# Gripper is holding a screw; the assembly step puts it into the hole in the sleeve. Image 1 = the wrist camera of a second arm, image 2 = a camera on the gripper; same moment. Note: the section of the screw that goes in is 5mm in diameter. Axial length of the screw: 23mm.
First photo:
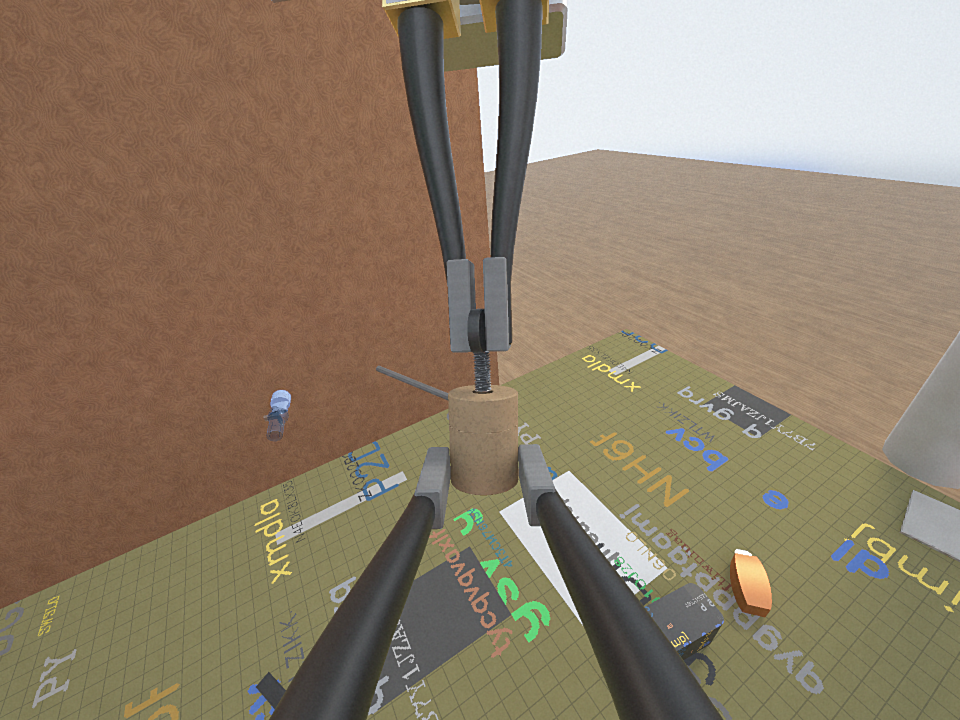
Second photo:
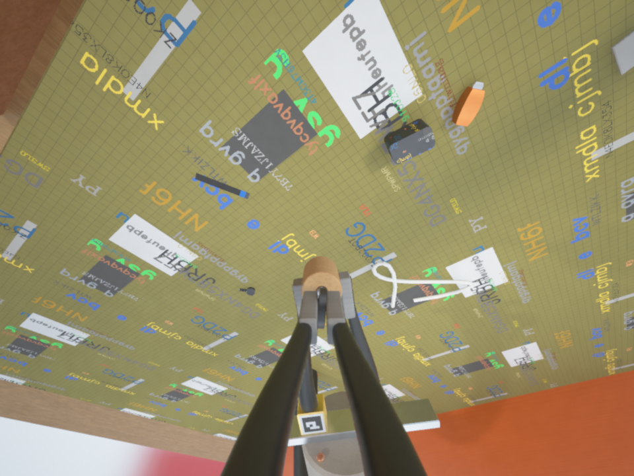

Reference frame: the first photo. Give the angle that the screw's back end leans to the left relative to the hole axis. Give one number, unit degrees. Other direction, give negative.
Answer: 1.2

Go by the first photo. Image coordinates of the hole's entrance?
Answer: (482, 391)

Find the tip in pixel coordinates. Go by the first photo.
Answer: (483, 390)

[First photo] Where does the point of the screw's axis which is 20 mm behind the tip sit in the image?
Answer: (480, 320)

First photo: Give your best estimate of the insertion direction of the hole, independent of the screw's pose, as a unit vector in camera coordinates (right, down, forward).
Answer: [0.02, 0.99, 0.14]

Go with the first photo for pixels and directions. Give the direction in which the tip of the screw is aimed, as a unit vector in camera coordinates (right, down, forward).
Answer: [0.04, 0.99, 0.11]

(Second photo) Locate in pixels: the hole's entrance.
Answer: (321, 291)

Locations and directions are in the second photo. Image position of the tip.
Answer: (321, 291)

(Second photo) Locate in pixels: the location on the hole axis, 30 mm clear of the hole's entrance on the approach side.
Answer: (323, 325)

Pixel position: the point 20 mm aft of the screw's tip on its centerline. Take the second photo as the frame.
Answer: (321, 311)

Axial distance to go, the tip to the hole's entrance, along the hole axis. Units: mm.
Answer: 0.2 mm

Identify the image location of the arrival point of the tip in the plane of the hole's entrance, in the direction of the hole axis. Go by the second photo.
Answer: (321, 291)

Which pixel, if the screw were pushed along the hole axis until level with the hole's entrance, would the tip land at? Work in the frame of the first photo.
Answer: (483, 391)
